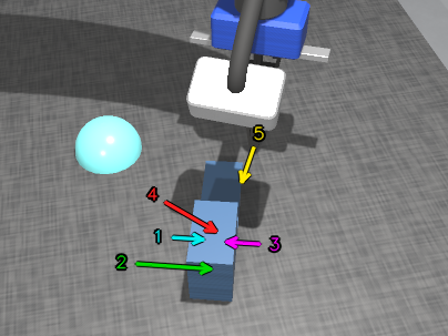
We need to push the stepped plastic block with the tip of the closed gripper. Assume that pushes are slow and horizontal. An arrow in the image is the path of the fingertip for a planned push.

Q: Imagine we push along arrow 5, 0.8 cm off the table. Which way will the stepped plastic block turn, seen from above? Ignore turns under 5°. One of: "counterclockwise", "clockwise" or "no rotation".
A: no rotation
